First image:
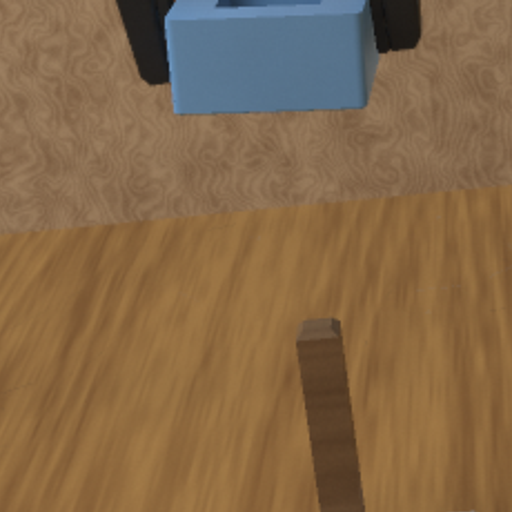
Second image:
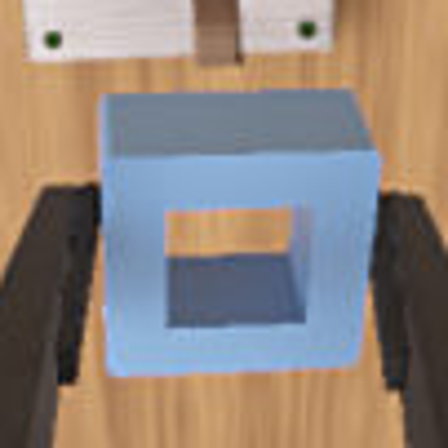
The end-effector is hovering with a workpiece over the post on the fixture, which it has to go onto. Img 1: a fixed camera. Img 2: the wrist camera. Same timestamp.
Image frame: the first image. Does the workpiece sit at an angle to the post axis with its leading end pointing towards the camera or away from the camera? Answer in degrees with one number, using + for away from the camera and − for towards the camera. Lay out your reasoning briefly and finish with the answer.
If it were straight, the workpiece would be seen about 75° from end-on
It's seen about 75° from end-on
Its rear end leans 75 - 75 = 0°
=> 0
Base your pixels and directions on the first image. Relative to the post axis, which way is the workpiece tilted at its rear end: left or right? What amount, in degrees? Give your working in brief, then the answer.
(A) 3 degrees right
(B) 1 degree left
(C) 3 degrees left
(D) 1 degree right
Leading end at (280, 85)
10 mm back along its center line: (275, 26)
If it were straight, that would be at (272, 26)
The difference has a component of 3.6 px right
At about 6.03 px/mm, that's 3.6 / 6.03 = 0.6 mm
Its rear end leans asin(0.6 / 10) = 3° that way, so its leading end points left
=> A
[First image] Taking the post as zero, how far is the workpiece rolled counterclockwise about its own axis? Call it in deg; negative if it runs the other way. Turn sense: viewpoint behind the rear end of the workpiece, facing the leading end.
-3
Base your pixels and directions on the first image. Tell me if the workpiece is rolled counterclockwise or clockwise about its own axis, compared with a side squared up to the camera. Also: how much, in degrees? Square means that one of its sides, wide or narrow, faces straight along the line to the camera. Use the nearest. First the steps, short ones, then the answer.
Across its leading end, its midline runs from (187, 89) to (373, 82)
Square to the camera, that would run from (186, 92) to (373, 79)
So it's rolled about 7° clockwise
=> clockwise, 7 degrees
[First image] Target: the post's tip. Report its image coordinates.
(317, 324)
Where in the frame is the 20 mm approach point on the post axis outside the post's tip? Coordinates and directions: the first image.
(302, 217)
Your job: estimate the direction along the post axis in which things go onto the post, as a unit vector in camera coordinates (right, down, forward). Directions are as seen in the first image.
[0.11, 0.88, 0.47]
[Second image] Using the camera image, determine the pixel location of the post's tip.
(218, 49)
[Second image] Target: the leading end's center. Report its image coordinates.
(225, 198)
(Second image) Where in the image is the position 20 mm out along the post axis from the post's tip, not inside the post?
(223, 112)
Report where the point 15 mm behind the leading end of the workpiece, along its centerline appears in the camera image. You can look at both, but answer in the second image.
(238, 267)
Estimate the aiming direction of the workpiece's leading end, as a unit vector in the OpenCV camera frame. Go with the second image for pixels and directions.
[-0.06, -0.53, 0.85]
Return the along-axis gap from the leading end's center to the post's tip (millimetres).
43.2 mm
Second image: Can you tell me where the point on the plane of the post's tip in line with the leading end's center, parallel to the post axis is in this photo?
(214, 47)
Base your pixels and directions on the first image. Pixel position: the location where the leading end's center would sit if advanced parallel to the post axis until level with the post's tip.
(313, 323)
